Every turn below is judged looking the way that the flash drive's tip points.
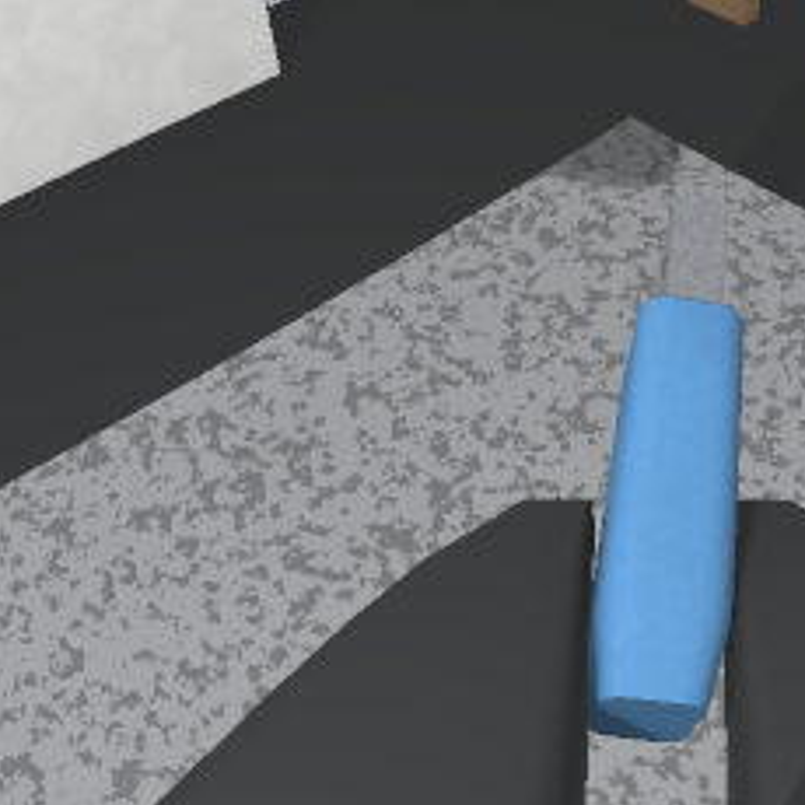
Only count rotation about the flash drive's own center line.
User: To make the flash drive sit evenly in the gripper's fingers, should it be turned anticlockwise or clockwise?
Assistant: anticlockwise
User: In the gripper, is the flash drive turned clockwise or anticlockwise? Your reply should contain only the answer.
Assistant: clockwise
